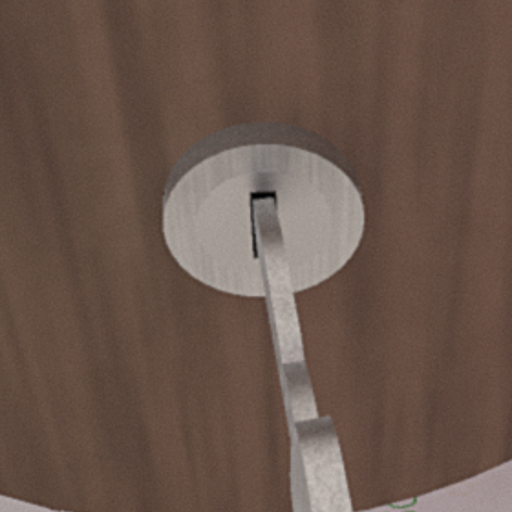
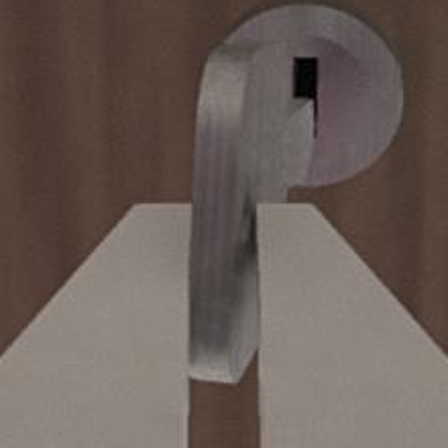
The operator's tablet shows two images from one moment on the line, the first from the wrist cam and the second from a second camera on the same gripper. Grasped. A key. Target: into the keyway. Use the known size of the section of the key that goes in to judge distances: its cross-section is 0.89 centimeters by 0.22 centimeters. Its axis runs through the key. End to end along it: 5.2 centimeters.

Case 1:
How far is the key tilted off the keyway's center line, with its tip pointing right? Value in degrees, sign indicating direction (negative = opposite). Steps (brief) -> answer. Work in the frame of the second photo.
Tip at (303, 136)
50 mm back along its center line: (218, 220)
If it were straight, that would be at (283, 431)
The difference has a component of 79.7 px left
At about 13.69 px/mm, that's 79.7 / 13.69 = 5.8 mm
Its rear end leans asin(5.8 / 50) = 7° that way, so its tip points right
So: 7

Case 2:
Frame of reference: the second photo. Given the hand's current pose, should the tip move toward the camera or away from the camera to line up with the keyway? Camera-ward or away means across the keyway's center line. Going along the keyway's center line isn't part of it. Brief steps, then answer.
The second photo: tip at (303, 136), keyway at (304, 97)
The first photo: tip at (263, 206), keyway at (264, 225)
Let g be the gap along the axis, d the offset away from the second photo's camera, and s the offset to the right in the second photo
s ≈ 0.2 mm
In the second photo it looks 4.3 mm out along the axis: 0.4 g + 0.92 d = 4.3
In the first photo it looks -2.0 mm out along the axis: 0.65 g - 0.76 d - 0.03 s = -2.0
Solving: g = 1.6 mm, d = 4.0 mm
So: toward

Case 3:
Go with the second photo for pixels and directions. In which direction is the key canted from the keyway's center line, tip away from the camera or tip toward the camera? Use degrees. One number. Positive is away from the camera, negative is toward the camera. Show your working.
Tip at (303, 136)
50 mm back along its center line: (218, 220)
If it were straight, that would be at (283, 431)
The difference has a component of 182.0 px toward the camera
At about 12.12 px/mm, that's 182.0 / 12.12 = 15.0 mm
Its rear end leans asin(15.0 / 50) = 17° that way, so its tip points away from the camera
So: 17
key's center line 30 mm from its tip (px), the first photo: (312, 474)
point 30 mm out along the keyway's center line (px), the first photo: (277, 442)
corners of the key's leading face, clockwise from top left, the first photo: (252, 200), (273, 197), (273, 211), (253, 214)
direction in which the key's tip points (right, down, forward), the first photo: [-0.19, -0.87, 0.45]
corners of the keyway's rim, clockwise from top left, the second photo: (292, 56), (319, 57), (316, 137), (290, 135)
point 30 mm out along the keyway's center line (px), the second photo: (294, 232)
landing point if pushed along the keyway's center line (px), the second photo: (304, 130)
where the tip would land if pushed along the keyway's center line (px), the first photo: (262, 196)
